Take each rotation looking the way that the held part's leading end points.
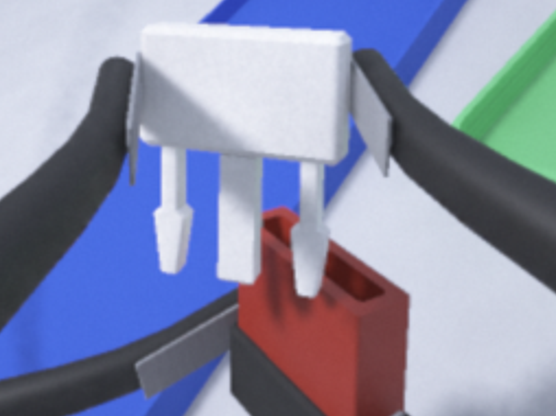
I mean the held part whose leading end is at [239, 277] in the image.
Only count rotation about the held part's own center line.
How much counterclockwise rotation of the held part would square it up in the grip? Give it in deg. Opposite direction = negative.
21
